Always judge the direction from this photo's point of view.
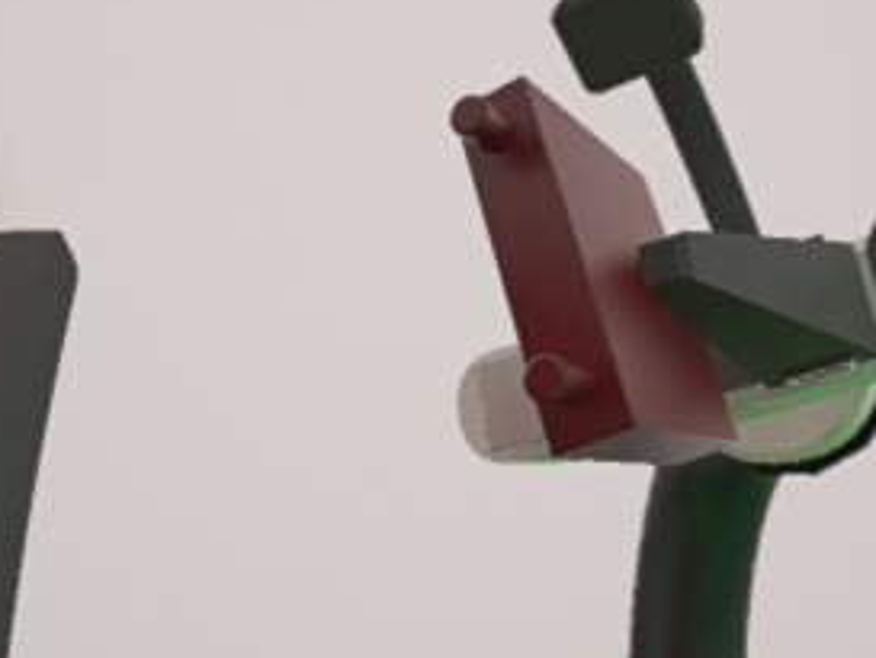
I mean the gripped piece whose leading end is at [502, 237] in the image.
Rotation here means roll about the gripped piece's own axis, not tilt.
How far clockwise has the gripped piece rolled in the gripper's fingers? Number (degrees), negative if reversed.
-7

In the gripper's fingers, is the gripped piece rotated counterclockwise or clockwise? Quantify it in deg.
7° counterclockwise
